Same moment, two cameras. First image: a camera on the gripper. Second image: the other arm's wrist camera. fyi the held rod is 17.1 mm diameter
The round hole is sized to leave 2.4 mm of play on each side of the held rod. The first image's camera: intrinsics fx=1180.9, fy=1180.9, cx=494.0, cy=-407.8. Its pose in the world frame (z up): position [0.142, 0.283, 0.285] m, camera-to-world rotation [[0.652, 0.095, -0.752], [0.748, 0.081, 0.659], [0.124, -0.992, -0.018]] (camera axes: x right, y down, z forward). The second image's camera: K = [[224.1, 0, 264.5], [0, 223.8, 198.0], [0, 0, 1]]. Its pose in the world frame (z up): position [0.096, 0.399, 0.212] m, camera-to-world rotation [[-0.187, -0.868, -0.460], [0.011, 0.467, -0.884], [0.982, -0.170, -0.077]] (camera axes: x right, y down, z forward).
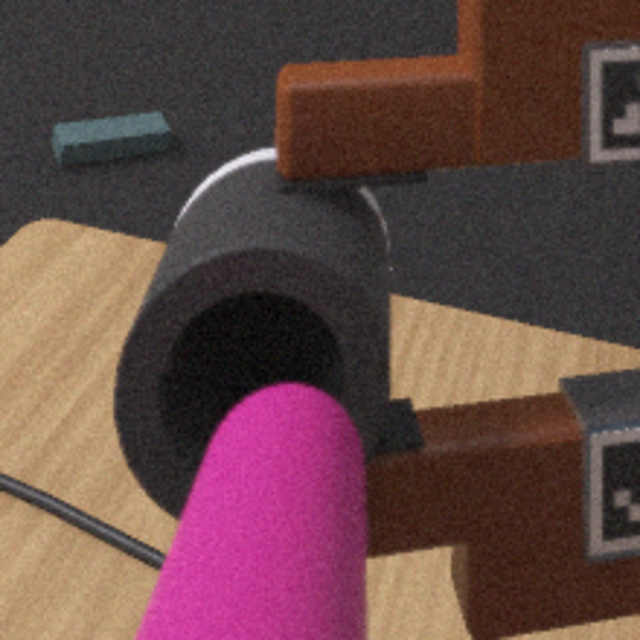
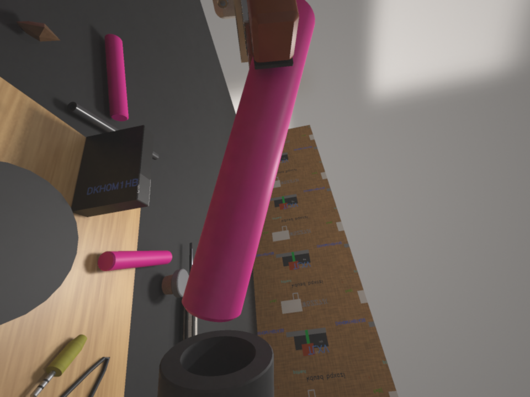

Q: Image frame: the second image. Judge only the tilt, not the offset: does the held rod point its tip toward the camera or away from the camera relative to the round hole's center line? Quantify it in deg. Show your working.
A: If it were straight, the held rod would be seen about 73° from end-on
It's seen about 69° from end-on
Its rear end leans 73 - 69 = 4° toward the camera, so its tip points away from the camera
Answer: away, 4°

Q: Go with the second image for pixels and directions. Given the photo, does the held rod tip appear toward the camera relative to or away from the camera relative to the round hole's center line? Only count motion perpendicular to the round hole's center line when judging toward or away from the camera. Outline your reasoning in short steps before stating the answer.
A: The second image: tip at (211, 309), round hole at (219, 353)
The first image: tip at (284, 475), round hole at (253, 390)
Let g be the gap along the axis, d the offset away from the second image's camera, and s the offset to the right in the second image
s ≈ -2.7 mm
In the second image it looks 10.5 mm out along the axis: 0.9 g + 0.43 d + 0.01 s = 10.5
In the first image it looks 5.0 mm across the axis (right is positive): -0.93 d - 0.38 s = 5.0
Solving: g = 13.7 mm, d = -4.3 mm
Answer: toward

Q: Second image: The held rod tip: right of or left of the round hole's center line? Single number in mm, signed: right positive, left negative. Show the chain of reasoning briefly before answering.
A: Tip at (211, 309), round hole at (219, 353)
Gap along the axis ≈ 13.7 mm
Pushed straight in, it lands at (209, 362)
Its miss has a component of 9.8 px left
Scale that way ≈ 3.58 px/mm
Offset = 9.8 / 3.58 = 2.7 mm
Answer: -2.7

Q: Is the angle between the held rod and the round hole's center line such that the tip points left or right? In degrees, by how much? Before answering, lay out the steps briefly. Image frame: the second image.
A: Tip at (211, 309)
50 mm back along its center line: (255, 147)
If it were straight, that would be at (216, 143)
The difference has a component of 38.2 px right
At about 3.18 px/mm, that's 38.2 / 3.18 = 12.0 mm
Its rear end leans asin(12.0 / 50) = 14° that way, so its tip points left
Answer: left, 14°
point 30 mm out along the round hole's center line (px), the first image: (218, 564)
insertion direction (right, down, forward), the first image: [-0.09, 0.13, 0.99]
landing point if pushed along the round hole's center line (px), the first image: (294, 405)

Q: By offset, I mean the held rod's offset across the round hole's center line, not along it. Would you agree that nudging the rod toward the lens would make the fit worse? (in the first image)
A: No

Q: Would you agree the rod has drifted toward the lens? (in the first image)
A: No
